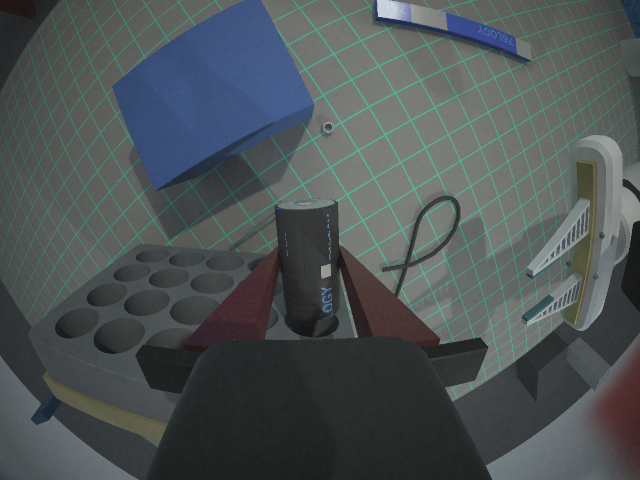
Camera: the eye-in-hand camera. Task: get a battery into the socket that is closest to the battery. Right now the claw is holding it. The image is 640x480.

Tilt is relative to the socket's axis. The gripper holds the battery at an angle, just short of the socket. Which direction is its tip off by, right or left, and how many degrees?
Right, 8 degrees
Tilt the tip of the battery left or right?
Left
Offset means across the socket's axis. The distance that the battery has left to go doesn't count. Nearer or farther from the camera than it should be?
nearer
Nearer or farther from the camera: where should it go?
farther
